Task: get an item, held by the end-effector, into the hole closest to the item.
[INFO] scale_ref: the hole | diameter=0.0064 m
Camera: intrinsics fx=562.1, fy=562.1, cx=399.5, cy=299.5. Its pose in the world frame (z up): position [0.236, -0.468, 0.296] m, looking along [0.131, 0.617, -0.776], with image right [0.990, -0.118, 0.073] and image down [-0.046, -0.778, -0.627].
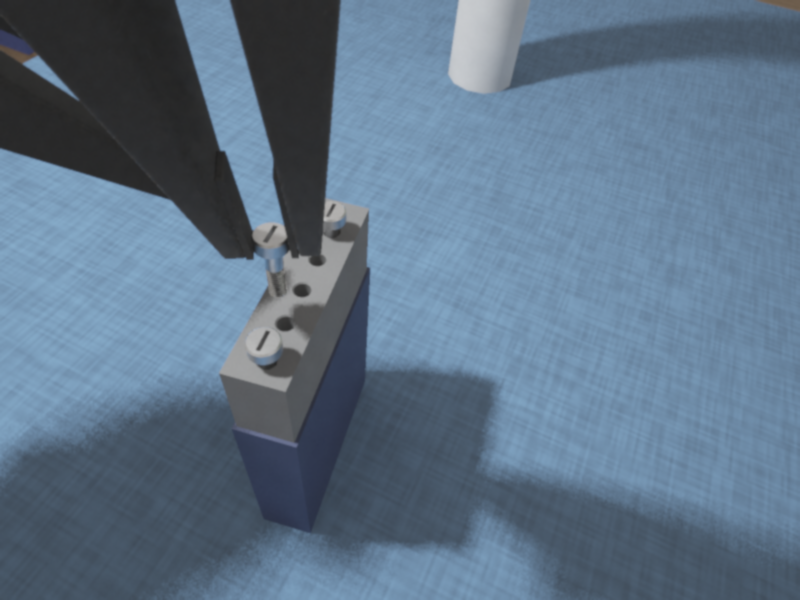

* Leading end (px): (278, 291)
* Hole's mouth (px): (285, 323)
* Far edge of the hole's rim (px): (284, 315)
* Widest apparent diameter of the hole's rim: 19 px
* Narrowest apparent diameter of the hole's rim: 15 px
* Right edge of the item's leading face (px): (287, 290)
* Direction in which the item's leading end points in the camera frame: [-0.07, 0.66, 0.75]
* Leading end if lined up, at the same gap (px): (282, 302)
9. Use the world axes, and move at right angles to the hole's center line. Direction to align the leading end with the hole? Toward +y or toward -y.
-y
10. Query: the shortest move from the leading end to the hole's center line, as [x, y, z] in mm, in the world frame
[1.5, -4.8, 0.0]
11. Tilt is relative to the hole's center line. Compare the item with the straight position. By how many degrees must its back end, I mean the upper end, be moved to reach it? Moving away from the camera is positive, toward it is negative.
-2°
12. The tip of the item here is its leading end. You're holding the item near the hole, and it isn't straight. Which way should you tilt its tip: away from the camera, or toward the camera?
away
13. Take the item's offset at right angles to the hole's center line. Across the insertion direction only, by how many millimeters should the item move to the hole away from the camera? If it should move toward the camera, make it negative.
-5.0 mm
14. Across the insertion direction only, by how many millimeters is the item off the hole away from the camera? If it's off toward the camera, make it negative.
+5.0 mm
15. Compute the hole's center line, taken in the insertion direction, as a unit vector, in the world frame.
[0.00, 0.00, -1.00]
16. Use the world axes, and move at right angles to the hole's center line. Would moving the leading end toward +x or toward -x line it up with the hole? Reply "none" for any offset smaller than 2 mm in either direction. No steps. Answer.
none
